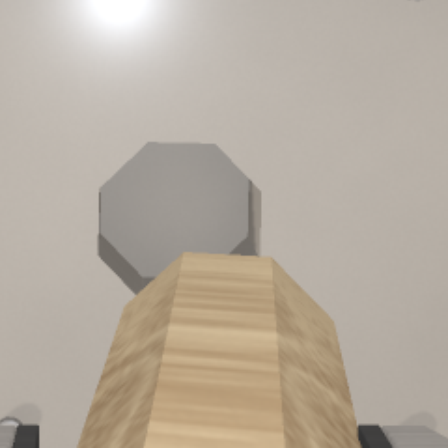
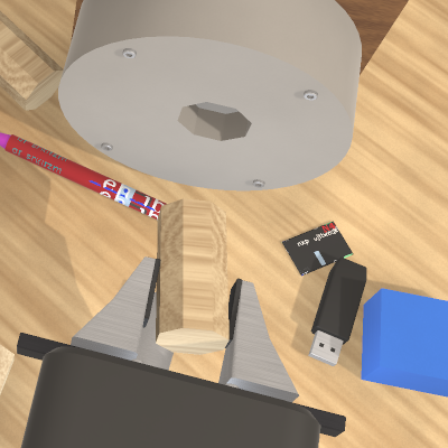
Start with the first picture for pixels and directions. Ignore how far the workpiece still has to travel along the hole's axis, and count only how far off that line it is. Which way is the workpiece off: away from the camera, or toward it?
away

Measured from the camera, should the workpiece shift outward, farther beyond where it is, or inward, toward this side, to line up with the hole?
Inward

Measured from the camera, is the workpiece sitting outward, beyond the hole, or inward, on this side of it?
Outward

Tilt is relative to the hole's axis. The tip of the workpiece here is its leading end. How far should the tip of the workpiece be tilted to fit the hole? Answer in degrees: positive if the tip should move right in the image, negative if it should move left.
-10°

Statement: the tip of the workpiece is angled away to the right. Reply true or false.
true

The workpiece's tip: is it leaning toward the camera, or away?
toward

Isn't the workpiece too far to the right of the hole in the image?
Yes
